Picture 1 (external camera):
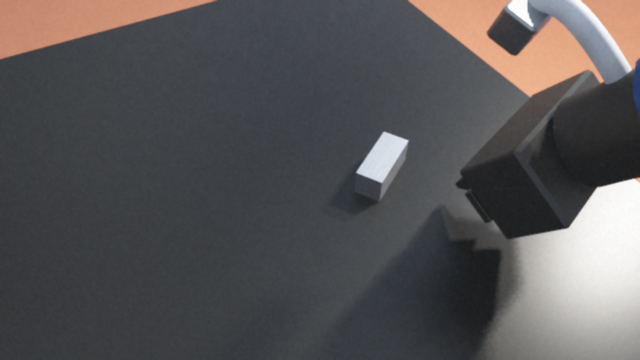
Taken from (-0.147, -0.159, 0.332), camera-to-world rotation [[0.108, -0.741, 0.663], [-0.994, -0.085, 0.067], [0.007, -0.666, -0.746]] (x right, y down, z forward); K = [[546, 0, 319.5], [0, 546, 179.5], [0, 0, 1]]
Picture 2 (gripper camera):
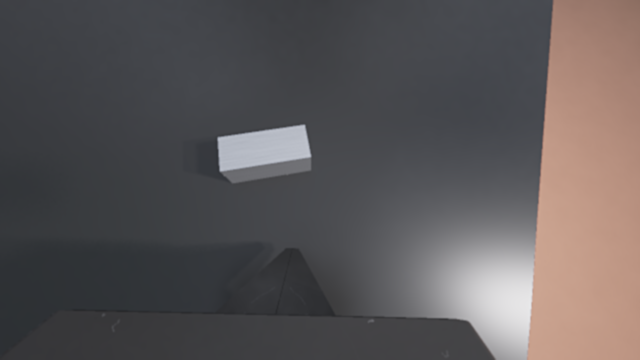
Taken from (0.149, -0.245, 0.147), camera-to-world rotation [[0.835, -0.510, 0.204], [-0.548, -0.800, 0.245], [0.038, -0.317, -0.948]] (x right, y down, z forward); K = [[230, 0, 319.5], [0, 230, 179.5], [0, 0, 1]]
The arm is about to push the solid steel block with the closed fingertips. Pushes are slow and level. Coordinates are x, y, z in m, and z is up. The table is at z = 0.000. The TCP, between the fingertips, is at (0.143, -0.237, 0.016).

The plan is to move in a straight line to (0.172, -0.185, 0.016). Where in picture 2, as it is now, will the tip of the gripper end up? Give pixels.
(288, 150)

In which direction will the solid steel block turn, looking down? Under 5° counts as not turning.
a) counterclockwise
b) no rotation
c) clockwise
a

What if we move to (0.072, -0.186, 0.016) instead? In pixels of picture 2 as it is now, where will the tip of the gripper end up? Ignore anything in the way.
(128, 243)
